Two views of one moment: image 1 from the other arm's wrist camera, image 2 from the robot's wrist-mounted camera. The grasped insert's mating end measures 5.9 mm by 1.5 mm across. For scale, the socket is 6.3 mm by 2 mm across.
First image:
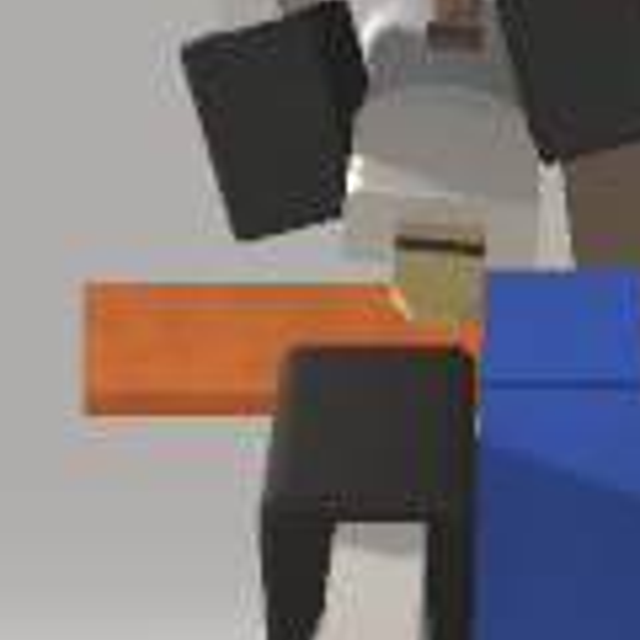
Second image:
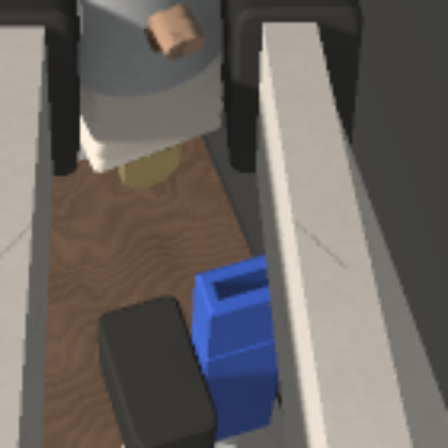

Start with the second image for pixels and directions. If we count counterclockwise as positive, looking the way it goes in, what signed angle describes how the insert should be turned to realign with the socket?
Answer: -6°
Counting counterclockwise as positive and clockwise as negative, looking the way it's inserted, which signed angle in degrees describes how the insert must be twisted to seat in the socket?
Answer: -6°
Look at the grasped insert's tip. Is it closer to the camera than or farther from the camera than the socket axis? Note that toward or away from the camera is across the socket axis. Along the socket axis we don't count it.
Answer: Farther
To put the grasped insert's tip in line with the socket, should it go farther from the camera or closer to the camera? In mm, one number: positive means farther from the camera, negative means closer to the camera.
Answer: -4.7
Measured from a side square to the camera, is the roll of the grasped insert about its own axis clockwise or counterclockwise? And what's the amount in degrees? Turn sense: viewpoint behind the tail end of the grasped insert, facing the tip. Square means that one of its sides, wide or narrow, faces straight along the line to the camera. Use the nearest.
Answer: Counterclockwise, 23 deg
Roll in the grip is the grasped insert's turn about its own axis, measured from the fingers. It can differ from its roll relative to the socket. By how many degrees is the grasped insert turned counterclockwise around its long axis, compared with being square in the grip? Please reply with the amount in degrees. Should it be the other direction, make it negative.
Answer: 22
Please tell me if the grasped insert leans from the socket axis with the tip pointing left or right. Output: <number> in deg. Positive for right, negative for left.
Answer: 0
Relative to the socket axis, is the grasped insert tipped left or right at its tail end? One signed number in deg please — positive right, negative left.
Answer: 0
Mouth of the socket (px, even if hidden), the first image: [565, 303]
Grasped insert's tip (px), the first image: [435, 320]
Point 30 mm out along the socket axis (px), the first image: [560, 72]
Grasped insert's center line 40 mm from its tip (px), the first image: [452, 44]
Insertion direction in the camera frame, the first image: [0.00, 0.59, -0.81]
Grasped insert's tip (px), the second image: [149, 182]
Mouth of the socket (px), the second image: [245, 281]
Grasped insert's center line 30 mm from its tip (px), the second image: [150, 14]
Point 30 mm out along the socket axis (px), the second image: [264, 140]
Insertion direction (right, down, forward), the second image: [0.01, 0.53, 0.85]
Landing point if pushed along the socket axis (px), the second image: [149, 234]
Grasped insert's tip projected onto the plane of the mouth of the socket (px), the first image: [429, 423]
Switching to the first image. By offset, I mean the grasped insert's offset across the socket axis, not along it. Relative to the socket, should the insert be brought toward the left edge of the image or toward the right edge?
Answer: It should be brought toward the right edge.
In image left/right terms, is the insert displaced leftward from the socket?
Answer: Yes
